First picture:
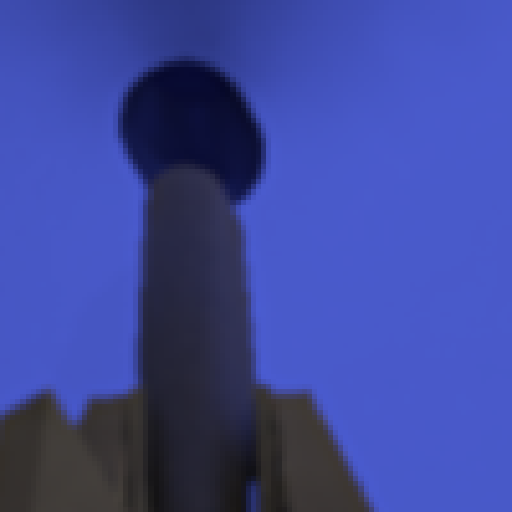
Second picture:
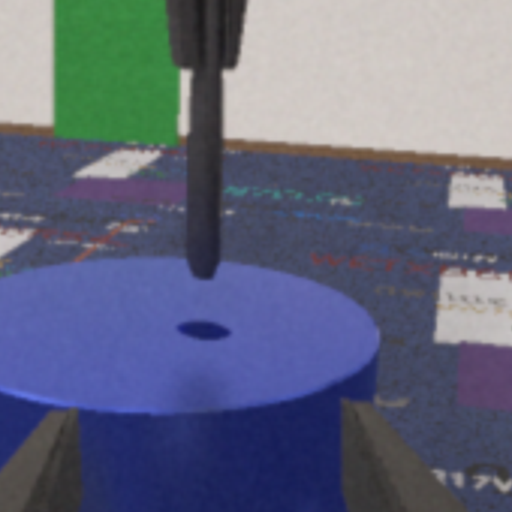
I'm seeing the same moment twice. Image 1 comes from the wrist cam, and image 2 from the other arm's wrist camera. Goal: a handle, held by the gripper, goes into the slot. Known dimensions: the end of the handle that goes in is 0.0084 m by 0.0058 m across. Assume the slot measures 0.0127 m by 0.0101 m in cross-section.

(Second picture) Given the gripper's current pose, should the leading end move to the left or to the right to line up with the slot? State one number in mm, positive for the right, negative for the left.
0.5

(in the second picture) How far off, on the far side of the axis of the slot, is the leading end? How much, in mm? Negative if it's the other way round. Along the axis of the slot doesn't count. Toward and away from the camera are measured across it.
1.9

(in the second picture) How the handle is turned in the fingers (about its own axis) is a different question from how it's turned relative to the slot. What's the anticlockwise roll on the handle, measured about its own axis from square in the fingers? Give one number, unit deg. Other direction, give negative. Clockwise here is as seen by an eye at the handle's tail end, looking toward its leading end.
28

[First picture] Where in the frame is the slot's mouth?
(192, 138)

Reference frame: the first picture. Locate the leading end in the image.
(194, 205)

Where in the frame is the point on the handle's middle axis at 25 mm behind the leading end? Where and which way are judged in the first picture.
(196, 323)

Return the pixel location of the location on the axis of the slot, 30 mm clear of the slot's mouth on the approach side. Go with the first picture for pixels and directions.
(193, 259)

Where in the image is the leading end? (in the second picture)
(202, 277)

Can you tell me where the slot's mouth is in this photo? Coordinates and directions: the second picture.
(203, 330)

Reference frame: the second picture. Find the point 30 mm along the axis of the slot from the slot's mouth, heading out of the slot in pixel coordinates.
(207, 192)

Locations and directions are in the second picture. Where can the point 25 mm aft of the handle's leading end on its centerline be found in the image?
(205, 160)

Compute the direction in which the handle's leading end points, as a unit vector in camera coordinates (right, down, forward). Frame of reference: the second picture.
[-0.03, 0.96, 0.26]

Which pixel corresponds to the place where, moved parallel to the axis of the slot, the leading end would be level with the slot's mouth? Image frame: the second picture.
(201, 327)

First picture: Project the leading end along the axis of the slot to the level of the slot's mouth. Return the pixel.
(193, 163)

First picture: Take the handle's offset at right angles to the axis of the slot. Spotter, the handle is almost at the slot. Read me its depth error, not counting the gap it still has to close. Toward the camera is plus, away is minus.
-1.9 mm

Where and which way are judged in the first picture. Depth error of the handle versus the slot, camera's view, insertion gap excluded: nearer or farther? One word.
farther
